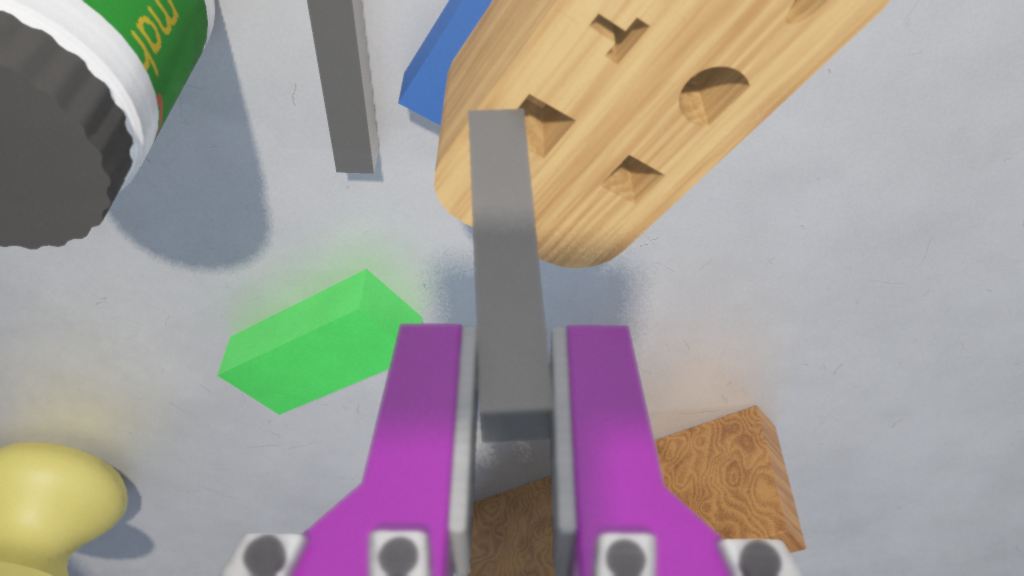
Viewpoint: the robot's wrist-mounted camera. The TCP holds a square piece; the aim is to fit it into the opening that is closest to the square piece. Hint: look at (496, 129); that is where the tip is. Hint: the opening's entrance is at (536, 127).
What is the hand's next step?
Swing the square piece's tail end 4° left and 8° closer to the camera, pivoting on its tip. Twist it 33° clockwise, as seen from its tail end. Shift the square piece 7.7 mm right and 2.0 mm farther from the camera. Then push it straight in.
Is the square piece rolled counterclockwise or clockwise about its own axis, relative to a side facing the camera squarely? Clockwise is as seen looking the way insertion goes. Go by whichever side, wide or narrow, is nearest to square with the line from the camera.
clockwise
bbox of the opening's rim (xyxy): [497, 93, 576, 158]
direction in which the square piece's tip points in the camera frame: [-0.06, -0.82, 0.56]
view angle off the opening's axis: 36°
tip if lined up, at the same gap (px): (536, 138)
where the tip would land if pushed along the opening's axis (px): (496, 118)
